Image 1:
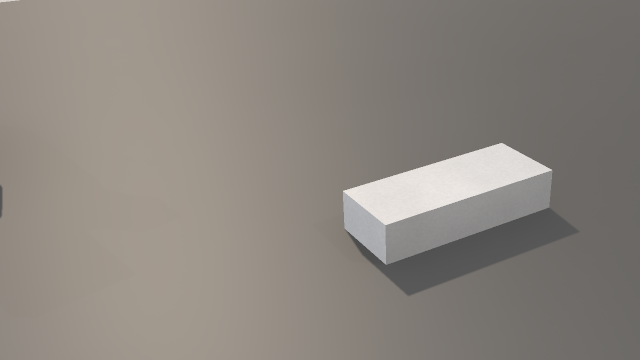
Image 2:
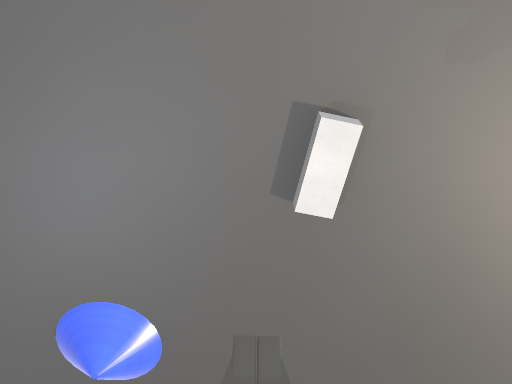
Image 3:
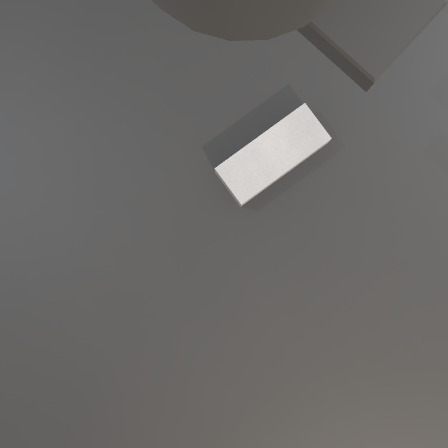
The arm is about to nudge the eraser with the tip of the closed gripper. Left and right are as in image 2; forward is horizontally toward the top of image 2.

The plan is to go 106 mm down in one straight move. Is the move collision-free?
Yes.
